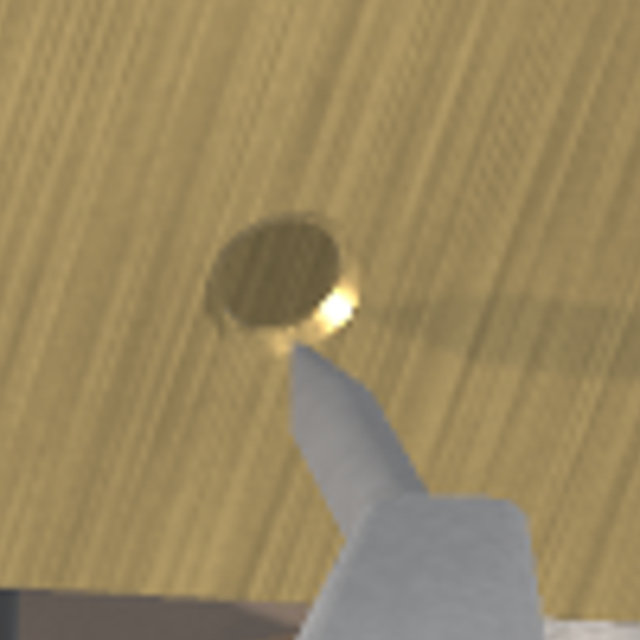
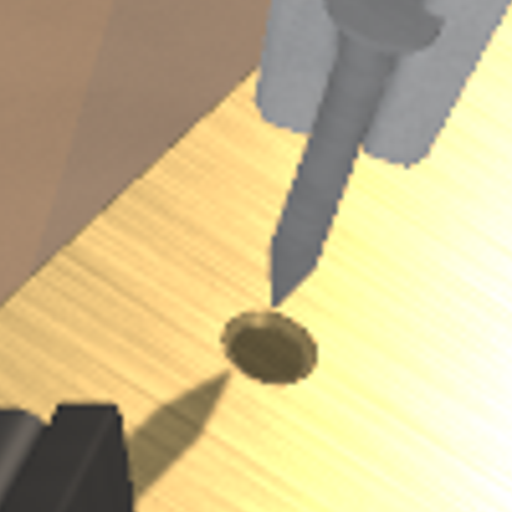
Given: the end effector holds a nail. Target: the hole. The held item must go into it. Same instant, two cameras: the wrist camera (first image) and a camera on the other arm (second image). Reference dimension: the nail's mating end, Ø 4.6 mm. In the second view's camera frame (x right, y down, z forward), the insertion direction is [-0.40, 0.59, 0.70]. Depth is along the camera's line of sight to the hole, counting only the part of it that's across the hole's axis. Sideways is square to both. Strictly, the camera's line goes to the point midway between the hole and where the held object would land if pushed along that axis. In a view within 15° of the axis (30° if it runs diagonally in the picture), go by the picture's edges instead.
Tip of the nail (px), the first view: (296, 346)
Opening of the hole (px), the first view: (285, 283)
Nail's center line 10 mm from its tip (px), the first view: (352, 451)
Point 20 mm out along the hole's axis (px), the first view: (398, 490)
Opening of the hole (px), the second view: (270, 347)
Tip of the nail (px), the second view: (275, 304)
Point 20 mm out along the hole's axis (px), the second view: (324, 204)
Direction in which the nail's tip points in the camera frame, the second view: [-0.39, 0.59, 0.71]
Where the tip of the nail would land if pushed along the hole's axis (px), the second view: (262, 338)
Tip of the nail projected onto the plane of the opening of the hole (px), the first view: (271, 300)
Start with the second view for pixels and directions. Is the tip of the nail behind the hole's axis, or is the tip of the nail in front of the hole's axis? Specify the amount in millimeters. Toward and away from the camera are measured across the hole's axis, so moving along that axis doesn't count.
0.7 mm behind
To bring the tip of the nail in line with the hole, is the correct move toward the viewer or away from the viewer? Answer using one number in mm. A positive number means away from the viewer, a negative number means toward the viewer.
-0.7
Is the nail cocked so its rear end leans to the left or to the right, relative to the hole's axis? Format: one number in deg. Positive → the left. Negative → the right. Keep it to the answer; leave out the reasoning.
0
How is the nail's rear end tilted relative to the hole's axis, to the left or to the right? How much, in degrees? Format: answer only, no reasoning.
0 deg
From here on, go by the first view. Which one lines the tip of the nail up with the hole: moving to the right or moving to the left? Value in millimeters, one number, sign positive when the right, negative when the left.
1.1
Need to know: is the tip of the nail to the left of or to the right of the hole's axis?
Left
